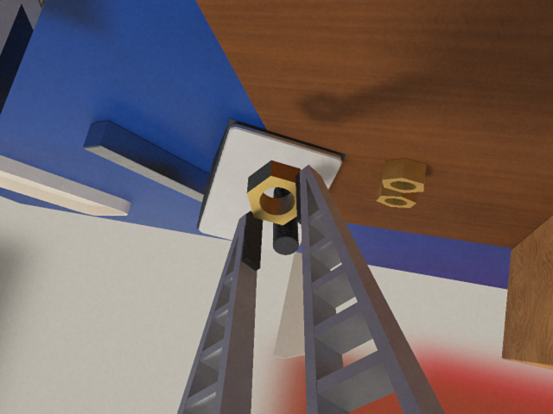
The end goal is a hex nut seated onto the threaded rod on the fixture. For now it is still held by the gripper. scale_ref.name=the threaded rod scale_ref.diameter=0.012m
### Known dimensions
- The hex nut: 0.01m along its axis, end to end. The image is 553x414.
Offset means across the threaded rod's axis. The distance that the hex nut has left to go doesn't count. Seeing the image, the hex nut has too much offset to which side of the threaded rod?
The left
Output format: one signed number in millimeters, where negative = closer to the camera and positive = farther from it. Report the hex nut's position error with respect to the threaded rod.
-41.1
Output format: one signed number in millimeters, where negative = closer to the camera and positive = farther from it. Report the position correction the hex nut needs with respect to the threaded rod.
41.1
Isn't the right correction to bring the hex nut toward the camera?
No
